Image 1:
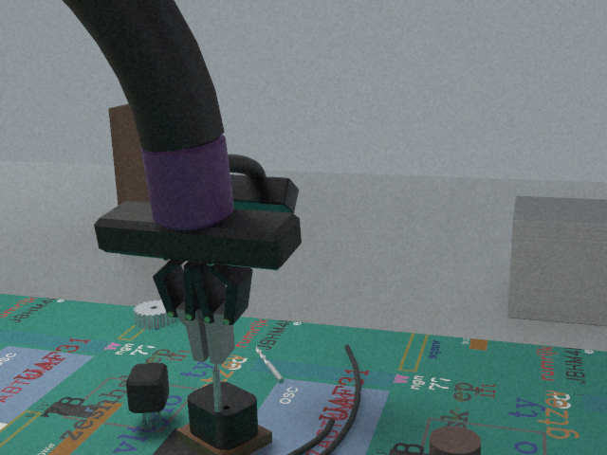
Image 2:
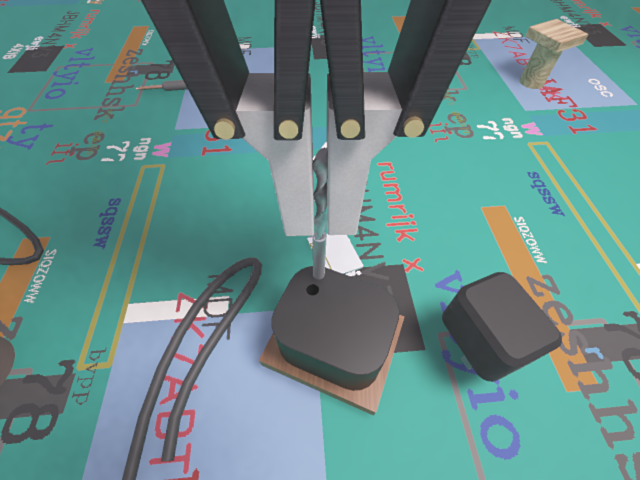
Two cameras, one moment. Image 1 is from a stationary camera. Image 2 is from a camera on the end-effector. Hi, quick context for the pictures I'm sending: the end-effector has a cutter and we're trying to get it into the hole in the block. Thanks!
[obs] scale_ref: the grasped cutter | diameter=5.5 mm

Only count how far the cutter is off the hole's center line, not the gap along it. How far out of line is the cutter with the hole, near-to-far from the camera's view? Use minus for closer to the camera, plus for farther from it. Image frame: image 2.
+7.4 mm
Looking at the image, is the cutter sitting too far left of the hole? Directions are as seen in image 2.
No
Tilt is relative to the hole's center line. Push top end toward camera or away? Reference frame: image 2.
away
